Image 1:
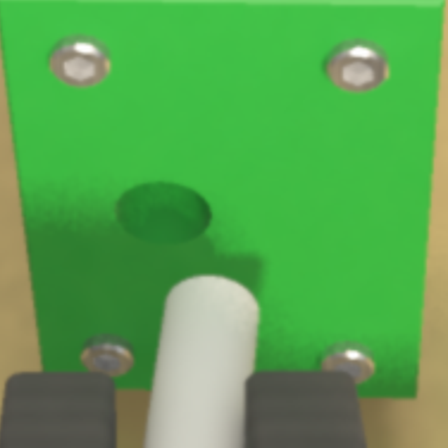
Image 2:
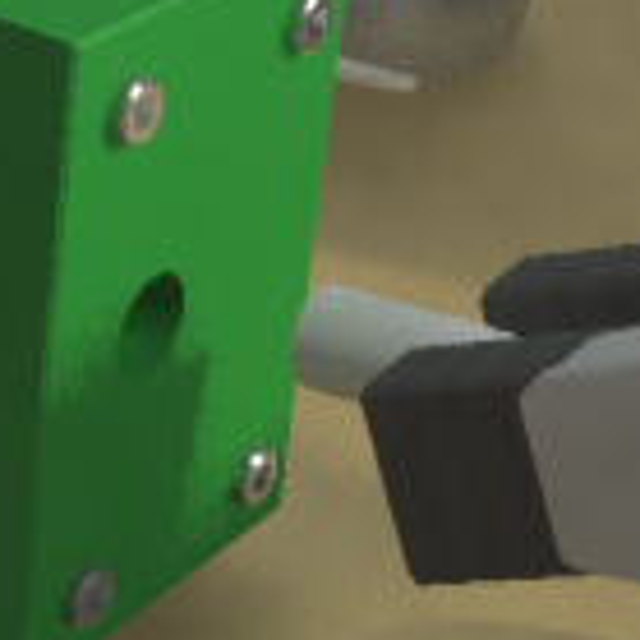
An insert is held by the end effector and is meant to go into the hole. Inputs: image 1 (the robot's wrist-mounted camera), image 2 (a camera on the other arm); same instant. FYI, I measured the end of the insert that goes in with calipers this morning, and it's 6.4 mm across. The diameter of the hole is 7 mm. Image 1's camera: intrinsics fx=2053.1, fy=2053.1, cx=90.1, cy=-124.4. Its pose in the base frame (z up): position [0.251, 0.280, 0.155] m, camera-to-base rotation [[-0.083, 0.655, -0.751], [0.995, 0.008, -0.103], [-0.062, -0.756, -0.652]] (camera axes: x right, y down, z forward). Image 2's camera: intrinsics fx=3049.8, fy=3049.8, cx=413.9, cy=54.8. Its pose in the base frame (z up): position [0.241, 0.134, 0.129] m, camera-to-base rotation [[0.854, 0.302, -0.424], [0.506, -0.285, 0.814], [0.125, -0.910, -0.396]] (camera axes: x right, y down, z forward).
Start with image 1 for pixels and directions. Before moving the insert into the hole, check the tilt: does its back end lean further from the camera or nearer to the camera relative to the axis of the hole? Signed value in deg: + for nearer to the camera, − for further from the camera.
+8
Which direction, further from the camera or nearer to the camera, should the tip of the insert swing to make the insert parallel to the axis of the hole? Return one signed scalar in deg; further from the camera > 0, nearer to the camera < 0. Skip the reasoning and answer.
-8
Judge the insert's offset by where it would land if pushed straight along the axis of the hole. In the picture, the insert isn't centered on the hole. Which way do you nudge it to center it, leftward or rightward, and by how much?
Leftward, 3.8 mm
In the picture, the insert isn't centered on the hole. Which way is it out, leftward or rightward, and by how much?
Rightward, 3.8 mm
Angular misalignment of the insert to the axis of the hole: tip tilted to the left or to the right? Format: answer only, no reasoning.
Right
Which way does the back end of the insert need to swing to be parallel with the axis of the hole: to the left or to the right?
Right
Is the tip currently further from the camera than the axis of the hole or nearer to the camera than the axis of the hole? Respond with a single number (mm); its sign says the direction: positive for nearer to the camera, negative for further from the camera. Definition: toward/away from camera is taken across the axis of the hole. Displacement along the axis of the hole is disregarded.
+1.7
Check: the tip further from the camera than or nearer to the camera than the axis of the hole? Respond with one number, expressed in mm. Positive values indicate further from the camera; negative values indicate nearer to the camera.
-1.7
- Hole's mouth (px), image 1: (163, 213)
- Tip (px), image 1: (212, 310)
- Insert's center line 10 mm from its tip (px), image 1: (197, 423)
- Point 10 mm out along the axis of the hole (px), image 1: (155, 327)
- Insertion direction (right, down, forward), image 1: [0.08, -0.65, 0.75]
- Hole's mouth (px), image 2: (150, 326)
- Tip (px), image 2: (321, 336)
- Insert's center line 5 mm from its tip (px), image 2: (391, 357)
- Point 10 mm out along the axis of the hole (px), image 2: (290, 384)
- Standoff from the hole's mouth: 9.5 mm
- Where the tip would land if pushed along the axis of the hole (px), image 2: (190, 283)
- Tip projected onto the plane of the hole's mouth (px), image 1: (217, 202)
